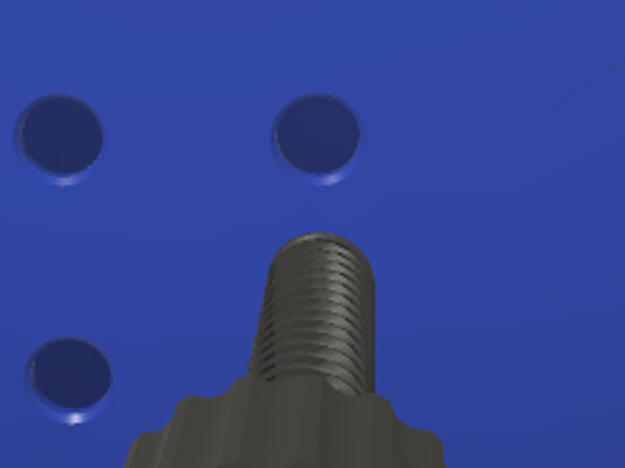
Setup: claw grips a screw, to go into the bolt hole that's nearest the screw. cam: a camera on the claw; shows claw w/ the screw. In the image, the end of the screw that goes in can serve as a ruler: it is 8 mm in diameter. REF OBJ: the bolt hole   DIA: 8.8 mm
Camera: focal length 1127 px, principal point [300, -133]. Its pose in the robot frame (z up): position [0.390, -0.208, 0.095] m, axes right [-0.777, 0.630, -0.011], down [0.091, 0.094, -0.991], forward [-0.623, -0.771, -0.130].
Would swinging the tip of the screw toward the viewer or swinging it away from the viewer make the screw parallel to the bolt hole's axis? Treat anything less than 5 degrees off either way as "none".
none
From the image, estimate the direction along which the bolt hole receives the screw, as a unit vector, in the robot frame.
[-0.65, -0.76, 0.00]
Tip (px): [321, 281]
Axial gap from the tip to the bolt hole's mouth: 35.8 mm
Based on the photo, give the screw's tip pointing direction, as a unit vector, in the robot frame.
[-0.68, -0.73, 0.02]
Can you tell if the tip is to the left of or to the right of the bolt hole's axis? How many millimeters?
Right, 0.5 mm
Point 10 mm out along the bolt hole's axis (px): [317, 178]
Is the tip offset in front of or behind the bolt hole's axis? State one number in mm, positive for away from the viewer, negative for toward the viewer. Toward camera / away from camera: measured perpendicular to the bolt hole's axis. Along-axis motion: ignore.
-3.2
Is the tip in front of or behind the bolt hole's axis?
In front
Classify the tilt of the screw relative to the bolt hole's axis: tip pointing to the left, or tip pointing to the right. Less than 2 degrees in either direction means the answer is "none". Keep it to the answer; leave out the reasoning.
Right
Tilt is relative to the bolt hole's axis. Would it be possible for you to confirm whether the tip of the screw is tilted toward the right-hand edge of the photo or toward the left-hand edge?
It is tilted toward the right-hand edge.
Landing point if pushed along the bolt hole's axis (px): [323, 110]
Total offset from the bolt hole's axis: 3.2 mm
